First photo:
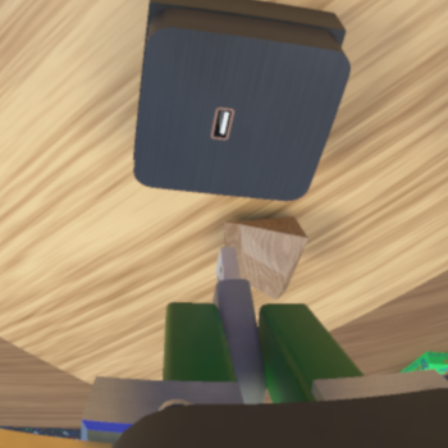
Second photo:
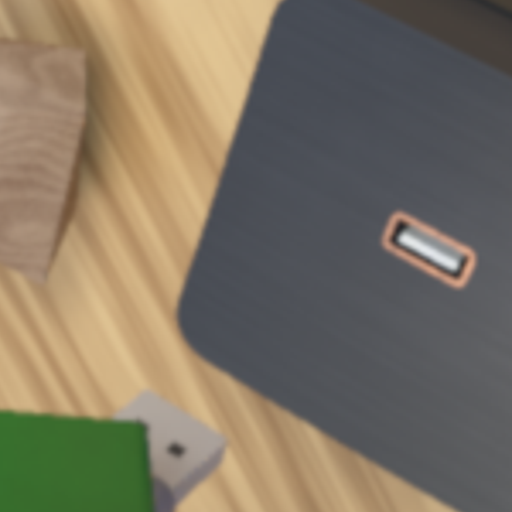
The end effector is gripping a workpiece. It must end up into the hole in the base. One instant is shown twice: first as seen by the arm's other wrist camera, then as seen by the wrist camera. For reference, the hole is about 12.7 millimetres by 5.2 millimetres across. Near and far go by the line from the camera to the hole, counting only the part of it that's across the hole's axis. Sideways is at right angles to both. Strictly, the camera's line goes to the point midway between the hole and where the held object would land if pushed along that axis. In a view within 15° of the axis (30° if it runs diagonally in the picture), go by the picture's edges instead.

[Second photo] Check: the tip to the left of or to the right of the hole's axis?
Left

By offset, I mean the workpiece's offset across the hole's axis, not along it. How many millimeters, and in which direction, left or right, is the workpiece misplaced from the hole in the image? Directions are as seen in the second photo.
8 mm, left

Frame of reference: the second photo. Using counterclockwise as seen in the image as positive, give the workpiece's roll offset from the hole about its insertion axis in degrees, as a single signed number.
5

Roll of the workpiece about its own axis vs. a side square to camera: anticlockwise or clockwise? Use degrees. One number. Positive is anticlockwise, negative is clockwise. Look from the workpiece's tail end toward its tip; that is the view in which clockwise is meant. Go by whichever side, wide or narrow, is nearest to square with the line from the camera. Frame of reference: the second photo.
+24
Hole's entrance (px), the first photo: (222, 124)
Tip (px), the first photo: (225, 258)
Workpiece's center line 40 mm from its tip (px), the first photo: (242, 385)
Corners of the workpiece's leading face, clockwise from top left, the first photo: (219, 246), (235, 246), (230, 270), (215, 270)
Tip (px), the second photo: (184, 425)
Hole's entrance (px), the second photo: (428, 249)
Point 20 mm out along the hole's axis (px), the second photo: (375, 312)
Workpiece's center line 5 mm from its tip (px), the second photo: (158, 448)
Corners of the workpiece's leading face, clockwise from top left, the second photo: (146, 386), (229, 437), (223, 463), (142, 412)
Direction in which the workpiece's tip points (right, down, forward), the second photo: [0.66, -0.31, 0.69]
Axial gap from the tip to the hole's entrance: 58 mm
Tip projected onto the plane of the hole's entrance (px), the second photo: (384, 221)
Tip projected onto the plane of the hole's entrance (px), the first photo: (217, 140)
